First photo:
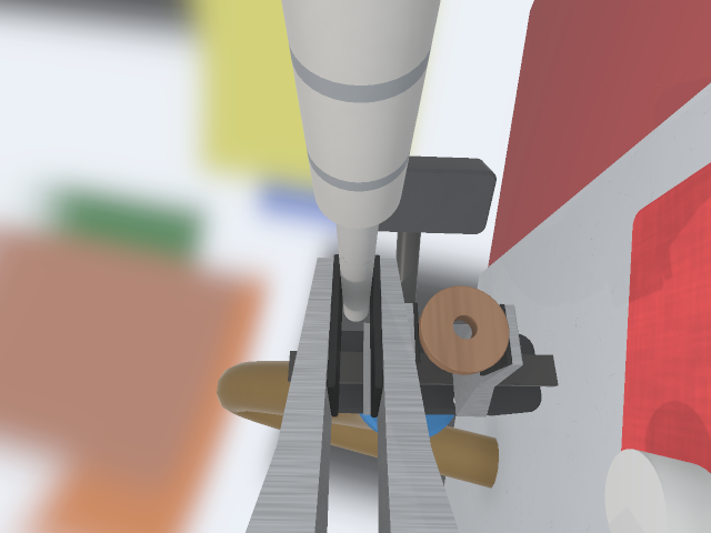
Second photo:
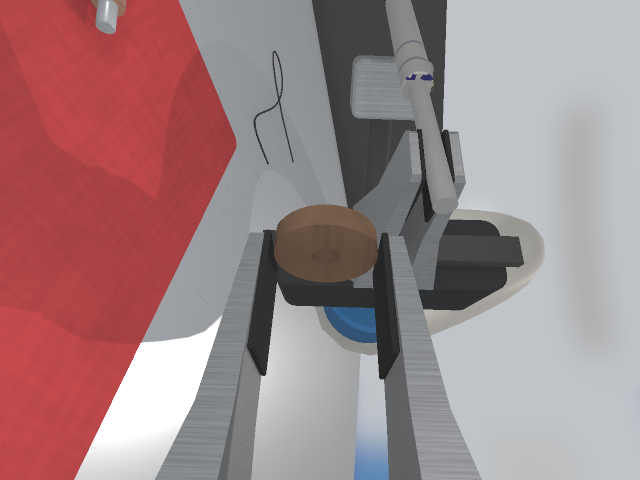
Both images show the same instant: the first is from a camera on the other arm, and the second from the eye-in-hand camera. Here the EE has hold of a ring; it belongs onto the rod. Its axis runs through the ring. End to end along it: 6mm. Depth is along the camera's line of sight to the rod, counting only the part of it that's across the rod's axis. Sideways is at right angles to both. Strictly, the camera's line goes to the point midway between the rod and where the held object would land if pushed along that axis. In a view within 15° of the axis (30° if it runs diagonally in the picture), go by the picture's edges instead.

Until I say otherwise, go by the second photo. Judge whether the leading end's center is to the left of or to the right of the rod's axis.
Left

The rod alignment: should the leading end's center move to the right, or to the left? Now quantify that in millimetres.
Right, 30.7 mm

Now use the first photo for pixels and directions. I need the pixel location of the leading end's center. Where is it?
(465, 327)

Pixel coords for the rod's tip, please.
(356, 309)

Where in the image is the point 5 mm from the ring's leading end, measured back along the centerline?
(460, 331)

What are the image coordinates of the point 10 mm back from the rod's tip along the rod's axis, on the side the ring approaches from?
(355, 319)

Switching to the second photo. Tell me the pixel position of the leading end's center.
(326, 236)

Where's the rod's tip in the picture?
(445, 205)

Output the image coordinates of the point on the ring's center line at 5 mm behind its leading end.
(325, 253)

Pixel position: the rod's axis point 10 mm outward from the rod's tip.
(452, 236)

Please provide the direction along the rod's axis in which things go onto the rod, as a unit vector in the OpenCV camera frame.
[0.03, -0.81, 0.59]

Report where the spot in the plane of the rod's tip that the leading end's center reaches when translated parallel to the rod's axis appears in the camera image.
(326, 207)

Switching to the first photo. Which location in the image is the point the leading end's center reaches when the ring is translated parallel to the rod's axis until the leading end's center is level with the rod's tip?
(475, 318)

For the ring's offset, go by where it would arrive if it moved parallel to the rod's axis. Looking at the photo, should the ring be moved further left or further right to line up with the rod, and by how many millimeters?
Further left, 28.0 mm

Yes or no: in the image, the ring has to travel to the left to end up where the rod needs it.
Yes
